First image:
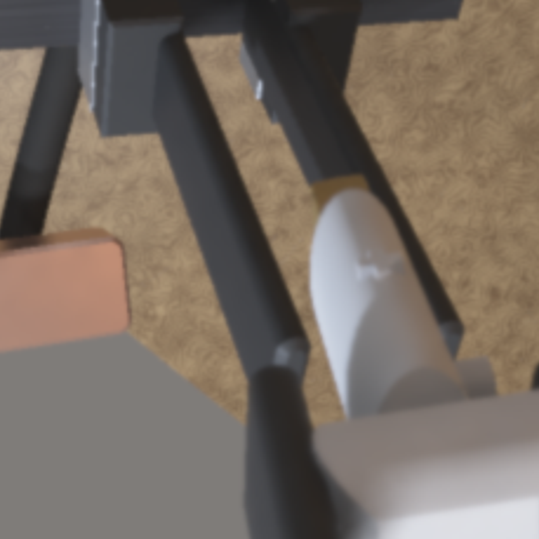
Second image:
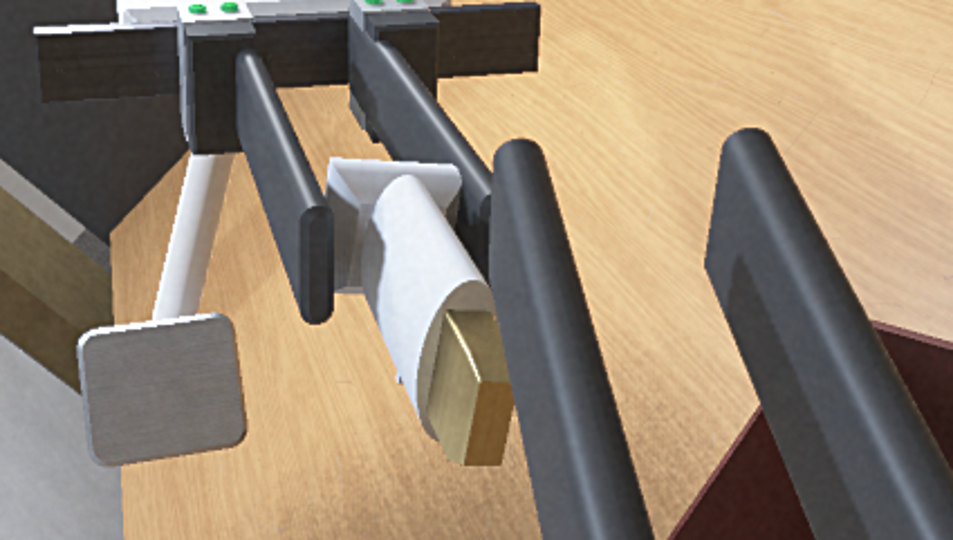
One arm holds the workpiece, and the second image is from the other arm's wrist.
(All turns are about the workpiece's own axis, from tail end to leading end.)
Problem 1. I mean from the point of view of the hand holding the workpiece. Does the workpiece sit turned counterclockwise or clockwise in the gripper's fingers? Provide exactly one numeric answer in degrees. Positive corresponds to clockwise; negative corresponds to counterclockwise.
-8
